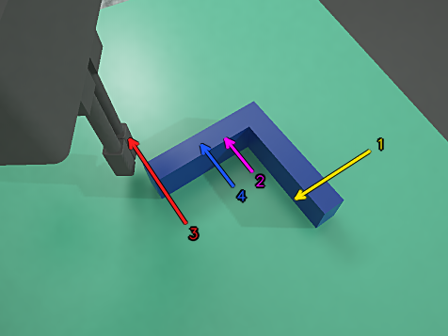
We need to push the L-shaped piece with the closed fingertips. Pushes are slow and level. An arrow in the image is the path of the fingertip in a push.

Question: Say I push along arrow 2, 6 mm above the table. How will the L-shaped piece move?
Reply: It slides along with almost no turn.
